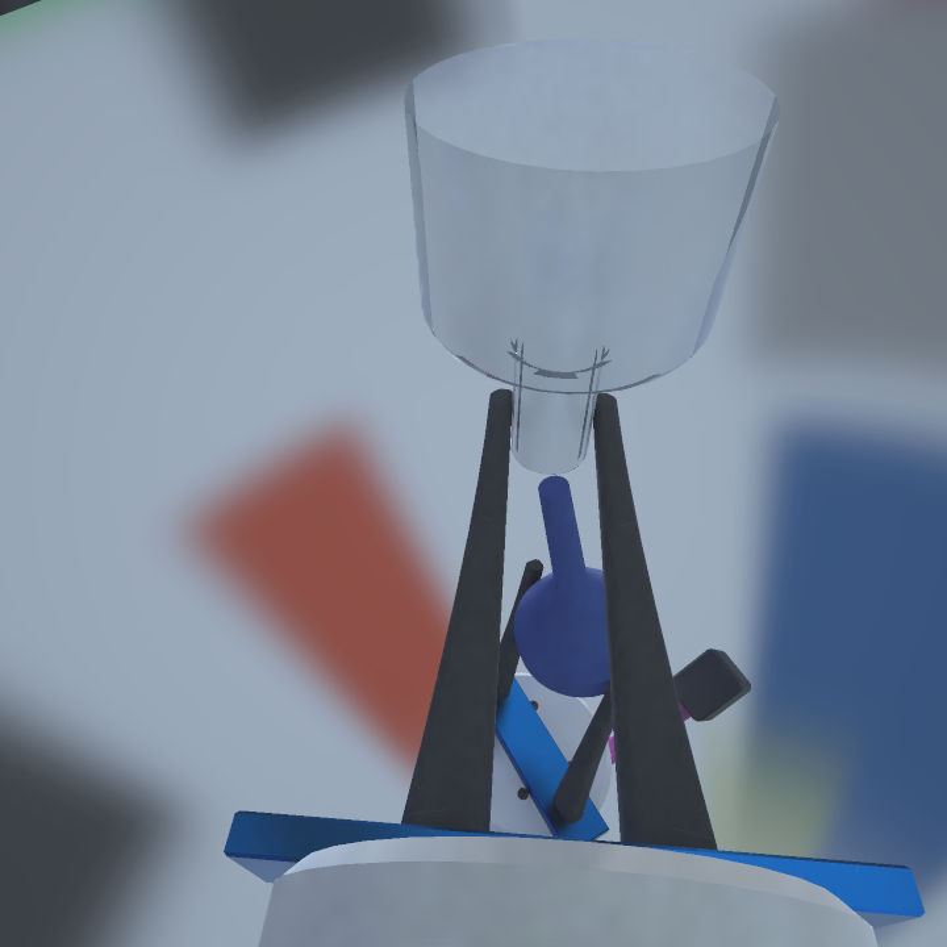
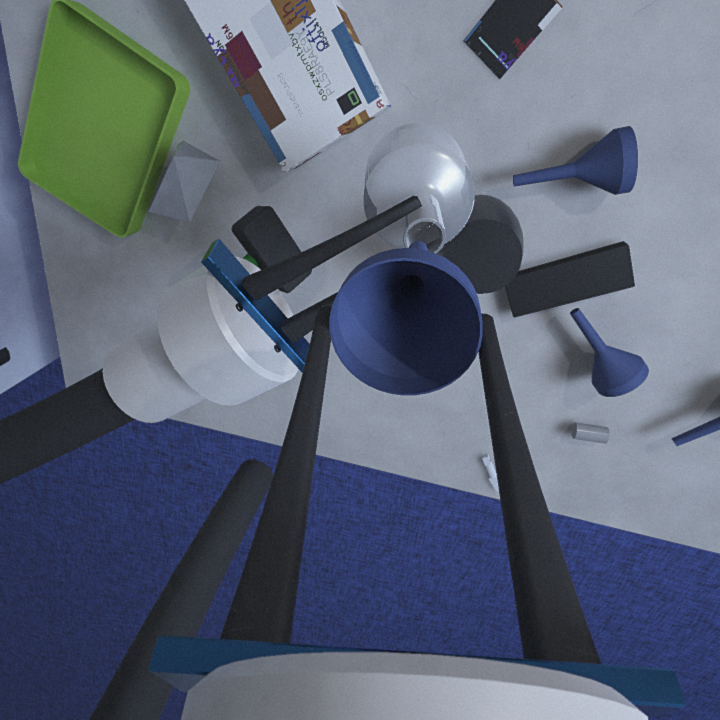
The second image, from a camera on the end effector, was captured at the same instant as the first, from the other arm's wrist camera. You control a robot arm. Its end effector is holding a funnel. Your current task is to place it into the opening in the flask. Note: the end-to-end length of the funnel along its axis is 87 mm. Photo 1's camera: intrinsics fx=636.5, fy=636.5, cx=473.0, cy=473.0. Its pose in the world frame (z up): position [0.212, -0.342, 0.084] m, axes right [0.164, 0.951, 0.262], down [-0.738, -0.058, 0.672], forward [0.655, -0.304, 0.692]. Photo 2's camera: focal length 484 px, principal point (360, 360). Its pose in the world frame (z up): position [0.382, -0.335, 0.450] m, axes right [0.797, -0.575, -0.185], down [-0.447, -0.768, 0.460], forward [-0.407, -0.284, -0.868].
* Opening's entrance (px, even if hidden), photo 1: (548, 446)
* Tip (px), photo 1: (553, 487)
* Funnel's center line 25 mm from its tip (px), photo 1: (563, 539)
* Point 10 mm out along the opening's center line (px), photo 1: (546, 471)
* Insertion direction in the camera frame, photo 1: [-0.01, -0.67, -0.75]
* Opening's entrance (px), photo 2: (424, 238)
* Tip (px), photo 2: (417, 250)
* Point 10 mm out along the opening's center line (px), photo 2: (425, 247)
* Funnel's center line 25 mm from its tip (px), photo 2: (414, 267)
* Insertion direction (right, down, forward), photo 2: [0.03, -0.64, 0.77]
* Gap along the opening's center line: 13 mm
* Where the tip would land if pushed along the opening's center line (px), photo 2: (416, 237)
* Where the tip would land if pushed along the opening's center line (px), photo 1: (557, 455)
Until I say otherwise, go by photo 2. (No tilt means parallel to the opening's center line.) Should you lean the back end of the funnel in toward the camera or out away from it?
away
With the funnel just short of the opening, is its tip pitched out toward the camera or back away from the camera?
Back away from the camera
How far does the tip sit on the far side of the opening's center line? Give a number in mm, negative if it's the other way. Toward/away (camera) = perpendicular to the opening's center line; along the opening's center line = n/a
-1
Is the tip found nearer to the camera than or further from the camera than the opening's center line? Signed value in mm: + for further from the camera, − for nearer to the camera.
-1
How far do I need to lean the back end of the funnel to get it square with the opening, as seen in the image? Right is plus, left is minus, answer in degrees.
5°
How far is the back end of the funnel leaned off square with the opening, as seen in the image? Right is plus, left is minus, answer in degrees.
-5°
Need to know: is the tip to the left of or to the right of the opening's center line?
Left
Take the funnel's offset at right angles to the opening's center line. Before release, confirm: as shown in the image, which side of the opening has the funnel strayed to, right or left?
Left
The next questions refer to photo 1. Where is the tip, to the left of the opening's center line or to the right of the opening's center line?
Right
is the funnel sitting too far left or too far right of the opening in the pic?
too far right
